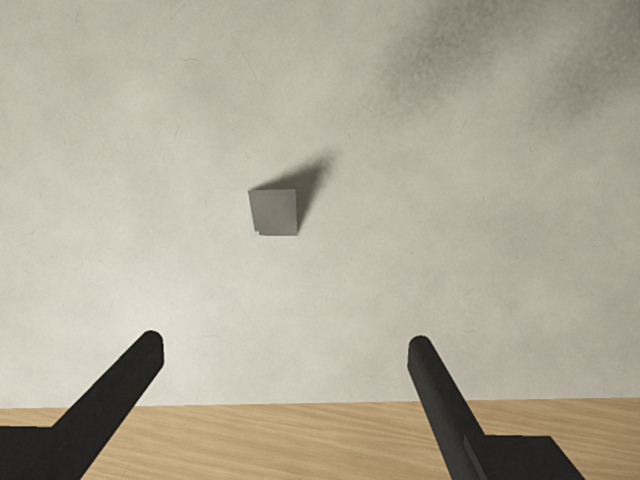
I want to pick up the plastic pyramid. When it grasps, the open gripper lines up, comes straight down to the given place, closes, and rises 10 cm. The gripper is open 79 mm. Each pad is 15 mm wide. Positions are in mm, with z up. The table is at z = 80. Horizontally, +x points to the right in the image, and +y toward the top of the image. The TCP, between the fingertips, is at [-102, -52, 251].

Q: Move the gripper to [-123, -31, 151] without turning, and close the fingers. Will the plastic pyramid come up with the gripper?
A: Yes

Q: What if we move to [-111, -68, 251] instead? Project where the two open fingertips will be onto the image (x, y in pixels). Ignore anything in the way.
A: [140, 395] and [376, 400]
